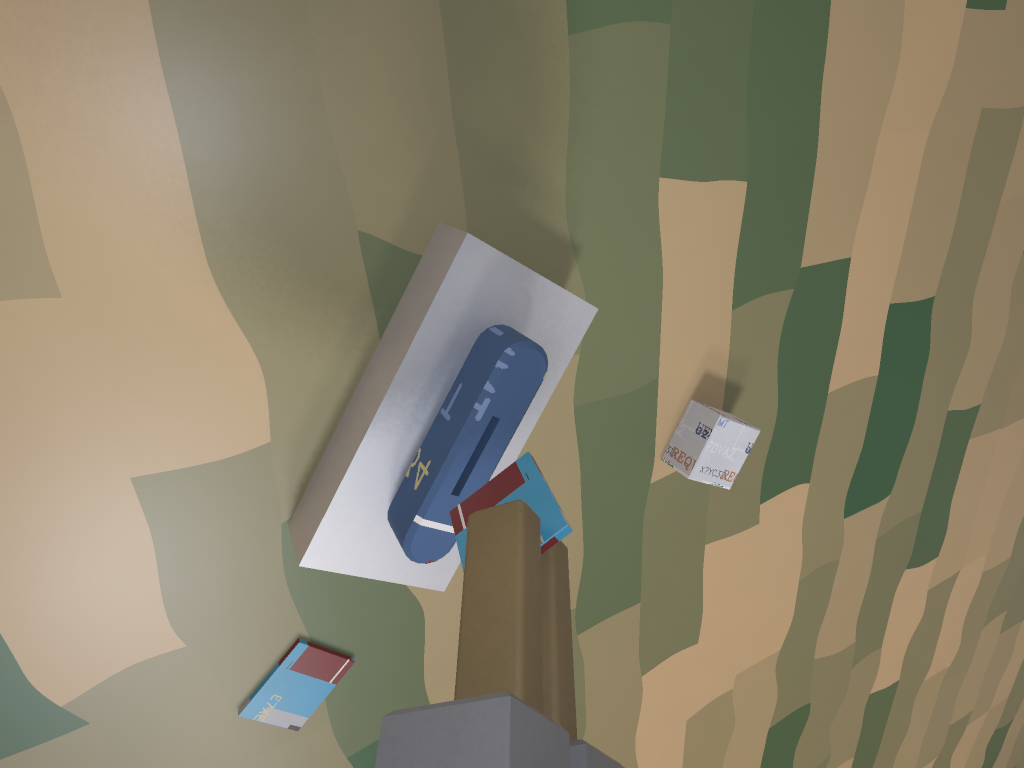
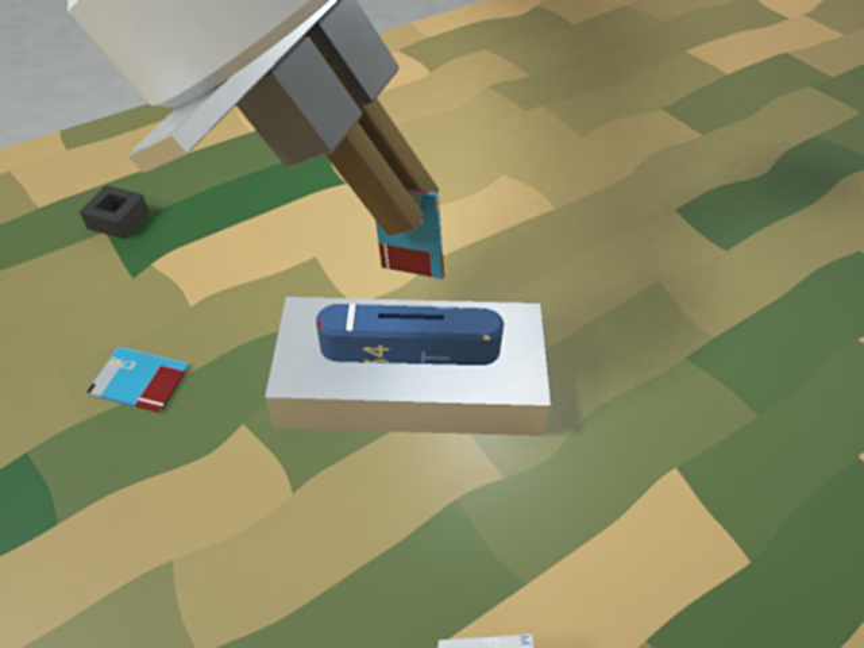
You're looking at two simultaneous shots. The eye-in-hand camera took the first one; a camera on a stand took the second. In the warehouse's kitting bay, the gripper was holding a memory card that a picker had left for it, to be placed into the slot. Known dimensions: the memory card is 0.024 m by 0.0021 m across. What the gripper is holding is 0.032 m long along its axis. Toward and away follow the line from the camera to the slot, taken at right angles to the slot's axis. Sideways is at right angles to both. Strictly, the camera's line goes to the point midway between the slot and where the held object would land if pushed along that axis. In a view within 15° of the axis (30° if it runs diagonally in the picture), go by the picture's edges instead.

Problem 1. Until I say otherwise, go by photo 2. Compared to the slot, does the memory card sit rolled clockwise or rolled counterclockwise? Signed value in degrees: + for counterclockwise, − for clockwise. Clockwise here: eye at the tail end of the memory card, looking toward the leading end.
-23
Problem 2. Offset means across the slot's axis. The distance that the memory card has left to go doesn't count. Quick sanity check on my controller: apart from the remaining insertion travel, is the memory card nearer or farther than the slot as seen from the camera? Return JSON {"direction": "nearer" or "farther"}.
{"direction": "farther"}
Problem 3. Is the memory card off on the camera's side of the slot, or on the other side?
the other side
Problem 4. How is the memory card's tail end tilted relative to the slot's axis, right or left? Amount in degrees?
left, 5 degrees
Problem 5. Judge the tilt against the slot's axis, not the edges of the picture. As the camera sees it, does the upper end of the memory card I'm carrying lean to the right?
No
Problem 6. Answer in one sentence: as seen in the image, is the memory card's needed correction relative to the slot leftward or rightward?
Its needed correction is leftward.
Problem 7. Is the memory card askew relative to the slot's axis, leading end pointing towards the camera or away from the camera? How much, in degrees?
towards, 13 degrees
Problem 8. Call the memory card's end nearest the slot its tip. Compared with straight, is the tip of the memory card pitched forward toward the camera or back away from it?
The tip is pitched forward toward the camera.
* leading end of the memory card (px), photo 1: (491, 483)
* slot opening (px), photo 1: (475, 456)
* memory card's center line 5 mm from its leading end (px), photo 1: (495, 494)
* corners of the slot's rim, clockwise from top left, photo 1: (492, 415), (500, 418), (458, 496), (450, 494)
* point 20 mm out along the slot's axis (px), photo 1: (507, 493)
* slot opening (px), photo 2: (410, 316)
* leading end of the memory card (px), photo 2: (412, 272)
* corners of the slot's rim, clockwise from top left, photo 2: (377, 312), (444, 314), (444, 320), (377, 318)
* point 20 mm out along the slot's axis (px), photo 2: (410, 278)
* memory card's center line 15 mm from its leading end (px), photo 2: (408, 235)
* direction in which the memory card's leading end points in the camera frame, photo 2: [0.07, 0.81, 0.59]
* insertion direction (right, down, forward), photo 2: [-0.02, 0.65, 0.76]
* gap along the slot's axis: 18.3 mm
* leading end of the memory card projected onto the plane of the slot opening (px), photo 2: (412, 307)
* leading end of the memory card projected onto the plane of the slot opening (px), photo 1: (462, 450)
